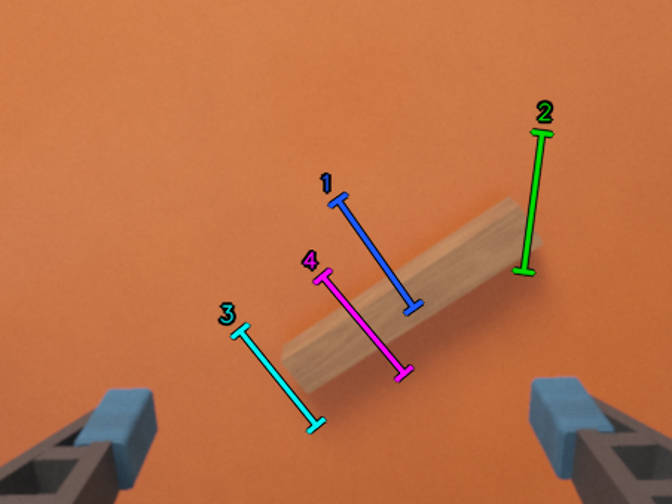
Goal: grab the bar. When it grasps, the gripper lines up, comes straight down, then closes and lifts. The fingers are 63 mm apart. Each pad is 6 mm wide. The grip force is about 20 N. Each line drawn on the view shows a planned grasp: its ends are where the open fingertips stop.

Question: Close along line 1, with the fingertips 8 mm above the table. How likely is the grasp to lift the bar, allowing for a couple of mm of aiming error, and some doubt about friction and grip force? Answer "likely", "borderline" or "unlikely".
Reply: unlikely
